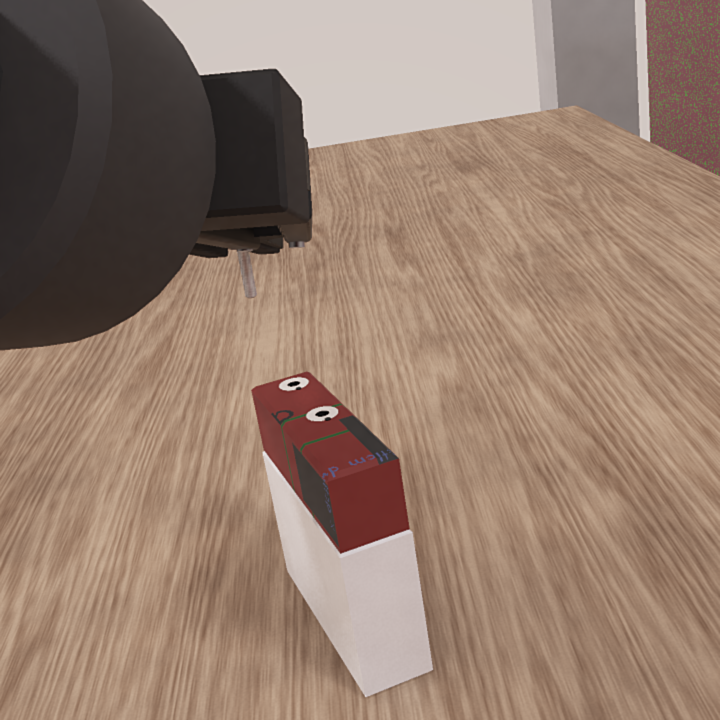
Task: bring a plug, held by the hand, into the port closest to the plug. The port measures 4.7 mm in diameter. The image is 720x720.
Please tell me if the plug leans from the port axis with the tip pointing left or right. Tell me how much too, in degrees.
Left, 0.9°
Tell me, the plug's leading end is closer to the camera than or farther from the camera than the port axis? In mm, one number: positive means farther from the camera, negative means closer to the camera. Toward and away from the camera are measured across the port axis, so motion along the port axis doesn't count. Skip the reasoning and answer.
5.3
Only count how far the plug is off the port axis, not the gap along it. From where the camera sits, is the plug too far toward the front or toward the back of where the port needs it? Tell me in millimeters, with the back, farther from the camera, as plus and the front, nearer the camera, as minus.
+5.3 mm
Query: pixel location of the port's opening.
(293, 384)
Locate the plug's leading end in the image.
(251, 297)
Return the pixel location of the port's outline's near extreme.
(294, 386)
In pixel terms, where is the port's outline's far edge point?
(293, 381)
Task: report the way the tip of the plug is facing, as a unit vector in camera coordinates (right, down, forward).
[0.13, 0.92, 0.36]
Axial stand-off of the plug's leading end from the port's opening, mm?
32.0 mm
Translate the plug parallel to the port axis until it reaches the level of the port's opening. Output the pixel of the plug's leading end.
(268, 382)
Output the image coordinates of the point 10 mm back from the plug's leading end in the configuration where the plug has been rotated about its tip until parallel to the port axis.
(245, 269)
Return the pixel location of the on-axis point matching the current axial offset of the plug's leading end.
(277, 297)
